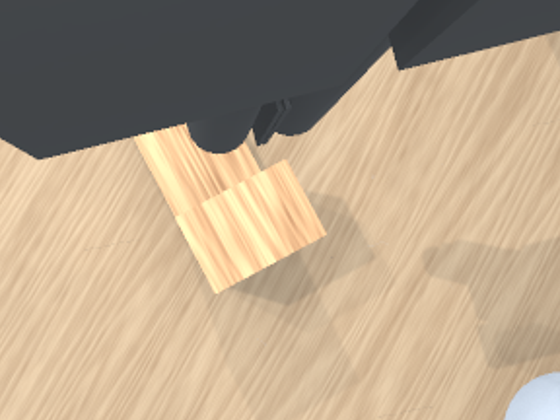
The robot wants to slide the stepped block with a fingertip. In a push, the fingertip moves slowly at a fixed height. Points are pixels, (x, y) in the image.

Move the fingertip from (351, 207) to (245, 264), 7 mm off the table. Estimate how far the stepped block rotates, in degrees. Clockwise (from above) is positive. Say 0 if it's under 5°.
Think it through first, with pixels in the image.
In the image, it goes mostly left.
The center of mass is at (231, 211). Projected to the push's height, it's at (228, 214).
The push's line passes below the center of mass.
Pushing left, below the center of mass, turns it clockwise.
Answer: 52
